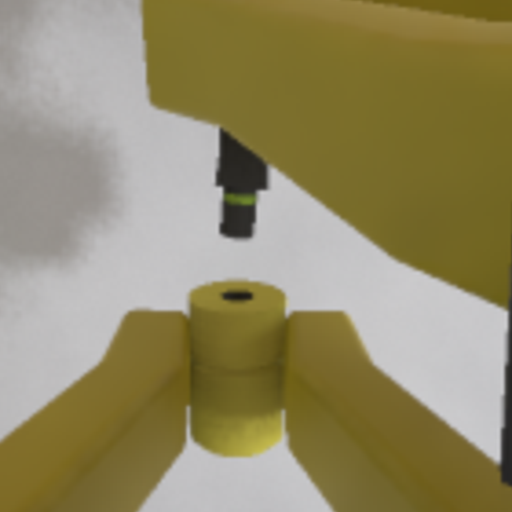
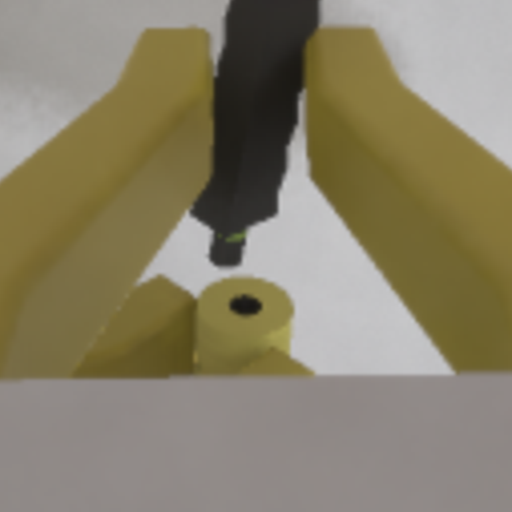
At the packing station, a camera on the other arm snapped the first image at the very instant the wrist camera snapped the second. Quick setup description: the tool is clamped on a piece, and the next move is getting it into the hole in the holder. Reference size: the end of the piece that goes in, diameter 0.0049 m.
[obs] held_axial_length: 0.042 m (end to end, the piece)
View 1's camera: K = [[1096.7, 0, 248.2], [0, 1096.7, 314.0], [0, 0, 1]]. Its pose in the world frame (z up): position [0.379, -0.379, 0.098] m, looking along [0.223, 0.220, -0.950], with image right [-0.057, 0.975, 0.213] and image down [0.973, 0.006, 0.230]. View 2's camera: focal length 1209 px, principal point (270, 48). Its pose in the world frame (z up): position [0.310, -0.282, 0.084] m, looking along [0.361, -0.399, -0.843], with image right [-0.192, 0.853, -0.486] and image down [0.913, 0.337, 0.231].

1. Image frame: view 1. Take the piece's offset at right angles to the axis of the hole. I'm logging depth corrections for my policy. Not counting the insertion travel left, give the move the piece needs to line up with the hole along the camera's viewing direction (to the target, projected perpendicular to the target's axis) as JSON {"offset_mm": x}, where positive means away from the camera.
{"offset_mm": 5.2}
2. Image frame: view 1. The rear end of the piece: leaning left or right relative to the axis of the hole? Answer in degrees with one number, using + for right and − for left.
+4
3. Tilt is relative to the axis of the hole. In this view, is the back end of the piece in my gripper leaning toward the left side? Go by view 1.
No
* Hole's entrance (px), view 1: (237, 295)
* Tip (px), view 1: (236, 235)
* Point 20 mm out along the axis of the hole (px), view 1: (237, 164)
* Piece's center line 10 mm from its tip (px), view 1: (242, 165)
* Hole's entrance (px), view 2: (245, 305)
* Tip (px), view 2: (224, 259)
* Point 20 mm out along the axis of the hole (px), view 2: (253, 192)
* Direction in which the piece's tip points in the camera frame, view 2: [-0.18, 0.89, 0.41]
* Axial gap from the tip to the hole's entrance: 10.9 mm
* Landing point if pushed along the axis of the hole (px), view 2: (220, 320)
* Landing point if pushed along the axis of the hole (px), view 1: (236, 307)
